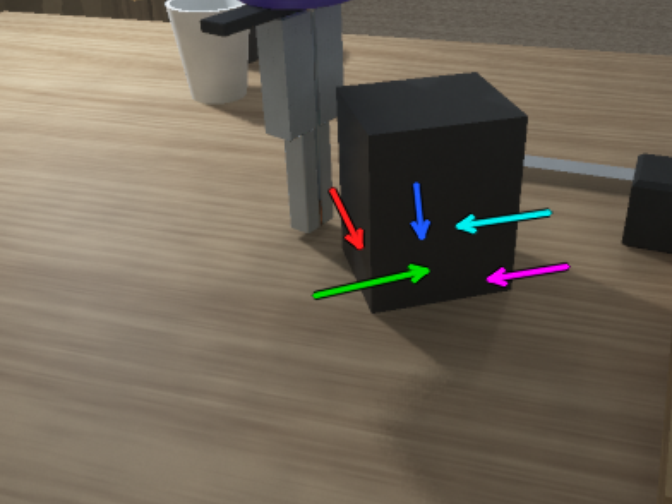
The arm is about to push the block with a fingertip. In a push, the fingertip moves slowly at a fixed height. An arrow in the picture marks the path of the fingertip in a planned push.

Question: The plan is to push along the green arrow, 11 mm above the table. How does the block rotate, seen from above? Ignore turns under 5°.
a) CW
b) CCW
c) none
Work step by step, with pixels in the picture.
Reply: The push goes from (315, 295) to (425, 270).
In the picture, it goes mostly right.
The center of mass is at (425, 190). Projected to the push's height, it's at (423, 251).
The push's line passes below the center of mass.
Pushing right, below the center of mass, turns it counterclockwise.
Answer: b
